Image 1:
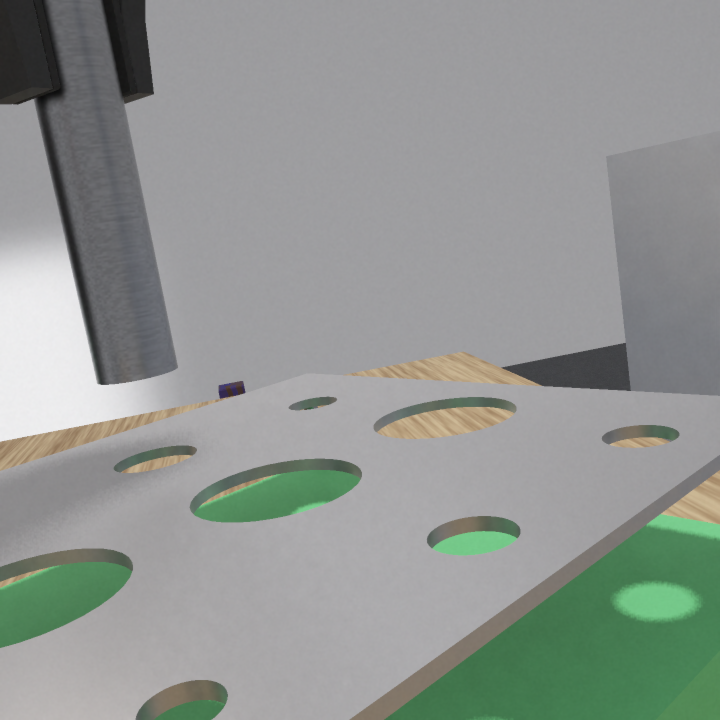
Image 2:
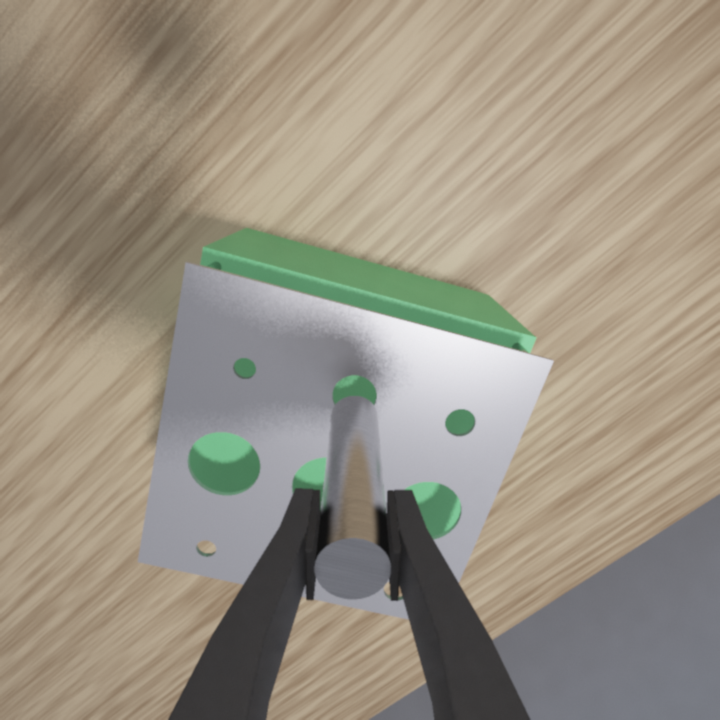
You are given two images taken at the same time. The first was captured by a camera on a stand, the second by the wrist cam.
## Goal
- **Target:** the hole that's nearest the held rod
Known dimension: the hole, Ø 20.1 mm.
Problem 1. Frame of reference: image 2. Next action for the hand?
It's lined up and straight, so guide it straight in.
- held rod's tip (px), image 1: (137, 374)
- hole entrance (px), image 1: (155, 458)
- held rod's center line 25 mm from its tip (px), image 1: (115, 270)
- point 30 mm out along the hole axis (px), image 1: (129, 338)
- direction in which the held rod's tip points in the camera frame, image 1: [0.16, 0.97, 0.17]
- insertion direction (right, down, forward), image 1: [0.16, 0.97, 0.17]
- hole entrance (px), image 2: (354, 396)
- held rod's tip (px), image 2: (354, 417)
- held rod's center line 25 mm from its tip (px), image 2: (354, 447)
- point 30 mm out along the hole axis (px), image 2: (354, 427)
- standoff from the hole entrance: 21.1 mm
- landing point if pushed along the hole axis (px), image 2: (354, 396)
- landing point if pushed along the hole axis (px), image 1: (156, 458)
